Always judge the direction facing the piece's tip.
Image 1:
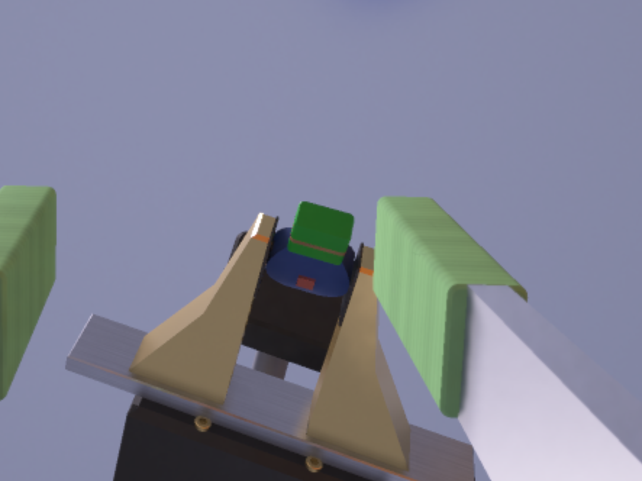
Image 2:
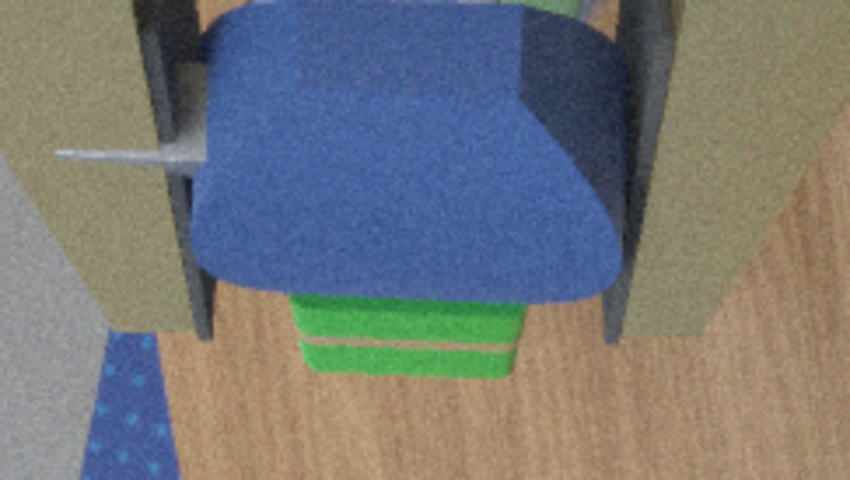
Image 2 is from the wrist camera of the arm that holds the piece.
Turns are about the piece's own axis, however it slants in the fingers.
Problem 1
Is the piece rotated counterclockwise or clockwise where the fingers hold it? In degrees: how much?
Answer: counterclockwise, 2°
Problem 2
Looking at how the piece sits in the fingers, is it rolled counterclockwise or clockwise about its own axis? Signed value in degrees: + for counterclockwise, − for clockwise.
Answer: 2
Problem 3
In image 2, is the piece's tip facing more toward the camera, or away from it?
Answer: away
